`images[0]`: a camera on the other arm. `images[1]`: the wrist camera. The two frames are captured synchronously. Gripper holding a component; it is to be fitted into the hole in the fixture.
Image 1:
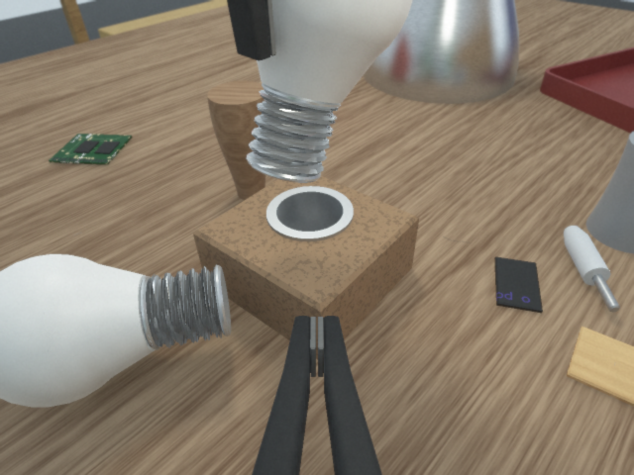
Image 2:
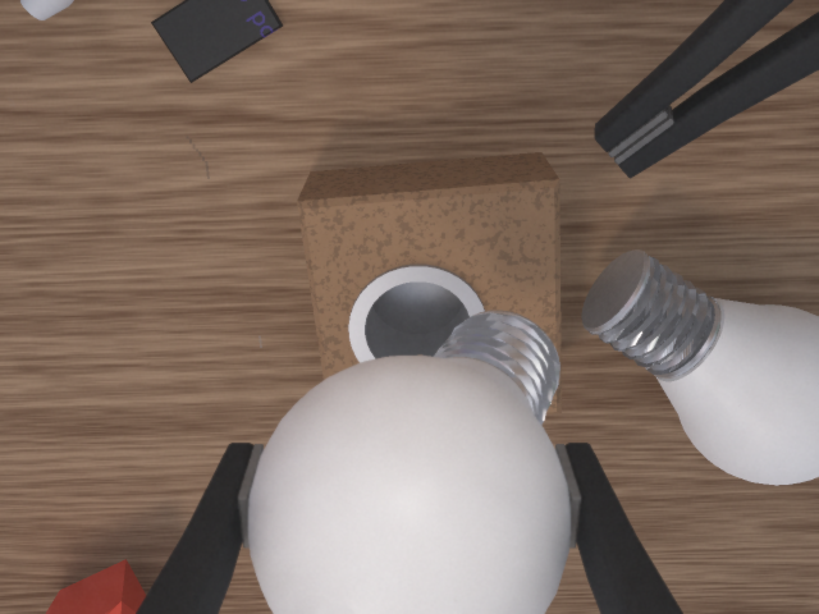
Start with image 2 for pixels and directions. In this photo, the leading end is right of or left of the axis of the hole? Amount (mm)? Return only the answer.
right, 19.0 mm
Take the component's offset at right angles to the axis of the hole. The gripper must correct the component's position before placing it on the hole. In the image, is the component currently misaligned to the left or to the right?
To the right
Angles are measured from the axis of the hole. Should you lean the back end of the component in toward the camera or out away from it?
away
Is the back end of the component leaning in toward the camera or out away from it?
toward
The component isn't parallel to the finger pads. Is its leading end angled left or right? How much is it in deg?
right, 21.2°
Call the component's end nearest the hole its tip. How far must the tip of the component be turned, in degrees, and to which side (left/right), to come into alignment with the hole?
20.8 degrees, left
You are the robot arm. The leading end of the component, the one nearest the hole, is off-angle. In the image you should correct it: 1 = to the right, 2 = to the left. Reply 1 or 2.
2
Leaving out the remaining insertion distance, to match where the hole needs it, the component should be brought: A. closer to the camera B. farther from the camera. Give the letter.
B
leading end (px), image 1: (283, 168)
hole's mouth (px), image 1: (309, 210)
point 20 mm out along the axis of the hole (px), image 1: (307, 168)
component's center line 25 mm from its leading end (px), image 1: (301, 93)
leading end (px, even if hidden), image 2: (503, 362)
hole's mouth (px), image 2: (418, 331)
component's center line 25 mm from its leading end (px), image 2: (469, 417)
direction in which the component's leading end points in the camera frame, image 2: [0.36, -0.36, 0.86]
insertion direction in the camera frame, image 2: [0.00, -0.41, 0.91]
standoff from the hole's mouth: 31.1 mm
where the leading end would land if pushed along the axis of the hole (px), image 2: (490, 304)
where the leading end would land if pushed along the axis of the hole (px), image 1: (289, 239)
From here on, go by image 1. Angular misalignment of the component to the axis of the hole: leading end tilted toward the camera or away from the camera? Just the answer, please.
toward
